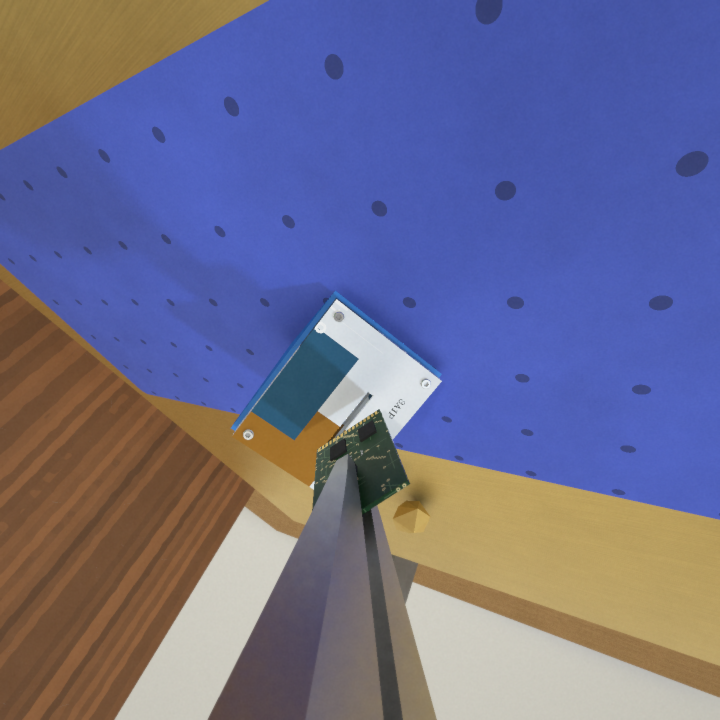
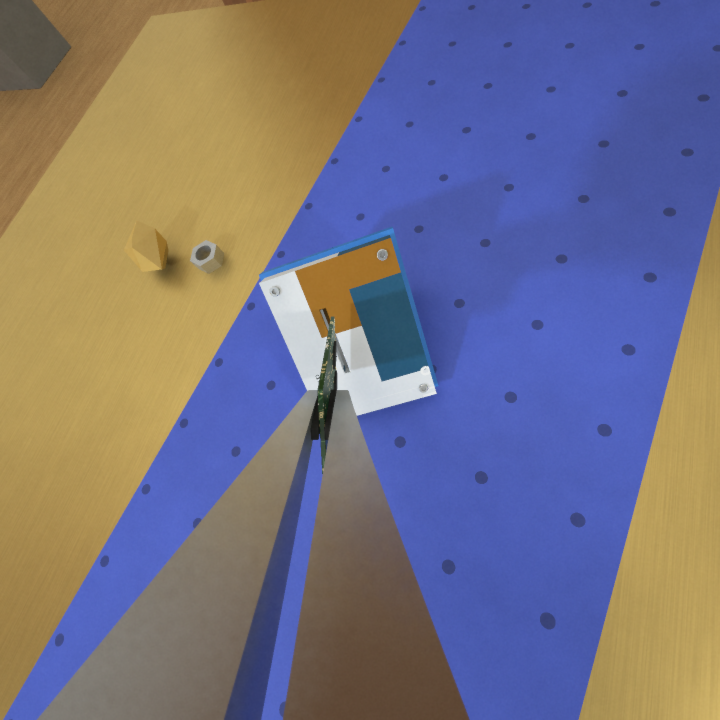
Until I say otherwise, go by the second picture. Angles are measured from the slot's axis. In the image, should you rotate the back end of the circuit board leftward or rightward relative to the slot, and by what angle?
Leftward, 2°
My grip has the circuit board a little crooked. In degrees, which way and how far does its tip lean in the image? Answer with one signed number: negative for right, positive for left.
2°
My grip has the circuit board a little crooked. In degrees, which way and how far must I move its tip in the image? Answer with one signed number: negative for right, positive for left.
-2°
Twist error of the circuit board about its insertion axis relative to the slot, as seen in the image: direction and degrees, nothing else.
clockwise 19°
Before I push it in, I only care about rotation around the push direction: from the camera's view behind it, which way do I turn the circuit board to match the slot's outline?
Counterclockwise
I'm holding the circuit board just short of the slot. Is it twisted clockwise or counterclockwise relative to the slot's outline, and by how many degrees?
Clockwise, 19 degrees.
